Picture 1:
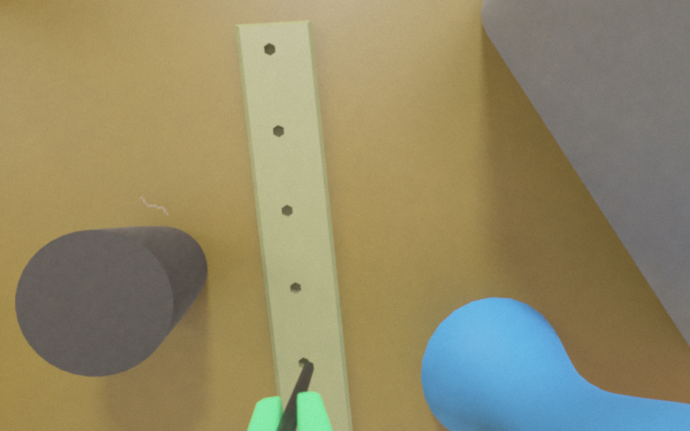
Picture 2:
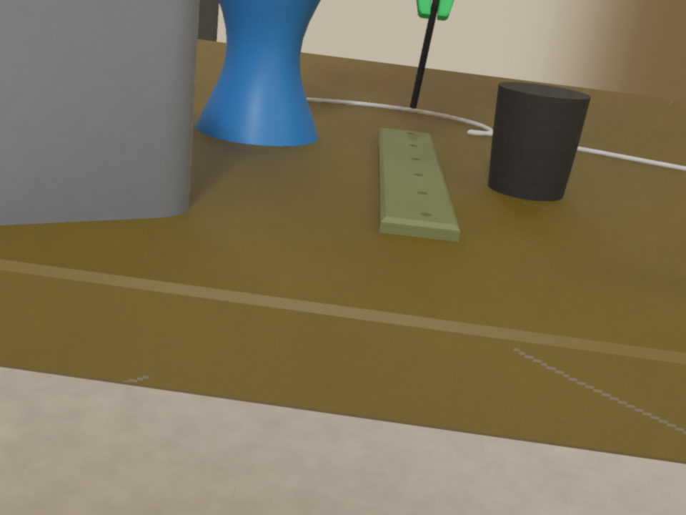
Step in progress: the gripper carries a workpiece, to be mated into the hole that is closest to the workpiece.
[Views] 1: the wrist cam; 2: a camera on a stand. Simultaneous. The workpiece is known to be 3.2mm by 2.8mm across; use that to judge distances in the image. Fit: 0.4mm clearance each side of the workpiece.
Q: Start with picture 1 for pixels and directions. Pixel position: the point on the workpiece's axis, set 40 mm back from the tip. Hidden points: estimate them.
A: (291, 414)
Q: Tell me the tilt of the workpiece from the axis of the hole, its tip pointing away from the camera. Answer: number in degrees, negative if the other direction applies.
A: 13.1
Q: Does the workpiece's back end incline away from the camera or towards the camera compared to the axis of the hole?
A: towards
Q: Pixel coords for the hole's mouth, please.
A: (303, 363)
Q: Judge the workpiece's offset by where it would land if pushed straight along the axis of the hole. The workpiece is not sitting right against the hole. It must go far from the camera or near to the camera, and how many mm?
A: Far from the camera, by 7.0 mm.
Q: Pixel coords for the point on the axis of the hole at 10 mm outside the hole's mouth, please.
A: (303, 377)
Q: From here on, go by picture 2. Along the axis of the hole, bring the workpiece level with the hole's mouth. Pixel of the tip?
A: (407, 148)
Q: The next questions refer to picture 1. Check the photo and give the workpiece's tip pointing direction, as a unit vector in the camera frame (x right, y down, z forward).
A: [-0.01, 0.17, 0.99]
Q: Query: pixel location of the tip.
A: (309, 366)
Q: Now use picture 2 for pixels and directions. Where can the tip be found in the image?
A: (412, 107)
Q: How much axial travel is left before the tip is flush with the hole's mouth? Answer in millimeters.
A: 17.4 mm
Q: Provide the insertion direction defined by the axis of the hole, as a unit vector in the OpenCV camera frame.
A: [-0.11, 0.93, 0.34]
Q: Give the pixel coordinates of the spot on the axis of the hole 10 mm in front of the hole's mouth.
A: (415, 122)
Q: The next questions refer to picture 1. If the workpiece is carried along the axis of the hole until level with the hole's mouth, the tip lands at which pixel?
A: (309, 343)
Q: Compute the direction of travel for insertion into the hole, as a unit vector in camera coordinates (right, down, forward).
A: [-0.09, -0.06, 0.99]
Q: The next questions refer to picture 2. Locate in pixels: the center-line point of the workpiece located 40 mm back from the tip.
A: (432, 14)
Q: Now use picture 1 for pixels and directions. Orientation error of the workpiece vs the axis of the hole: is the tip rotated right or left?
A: right
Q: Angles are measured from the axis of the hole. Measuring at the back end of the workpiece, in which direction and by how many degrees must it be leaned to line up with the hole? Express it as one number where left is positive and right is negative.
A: -4.9°
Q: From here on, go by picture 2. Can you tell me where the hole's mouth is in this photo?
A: (412, 145)
